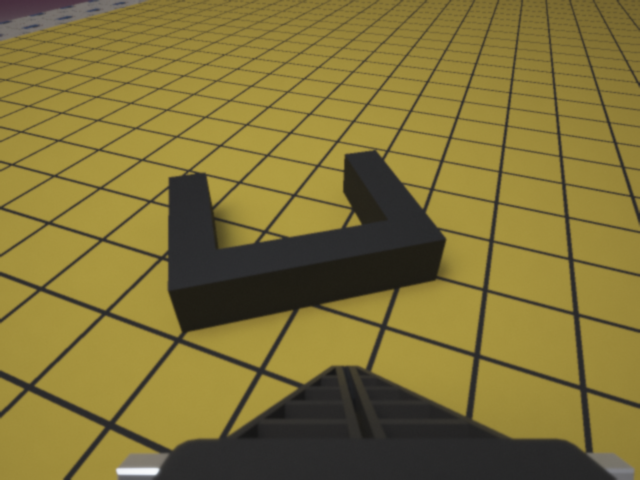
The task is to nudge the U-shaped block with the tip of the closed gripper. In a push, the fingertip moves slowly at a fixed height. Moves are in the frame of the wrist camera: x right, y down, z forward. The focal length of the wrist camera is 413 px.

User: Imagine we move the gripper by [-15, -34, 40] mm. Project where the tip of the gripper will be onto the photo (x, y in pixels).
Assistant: [306, 272]

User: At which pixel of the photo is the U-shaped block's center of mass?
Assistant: [300, 238]

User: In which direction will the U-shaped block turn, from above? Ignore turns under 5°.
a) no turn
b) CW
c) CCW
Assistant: a
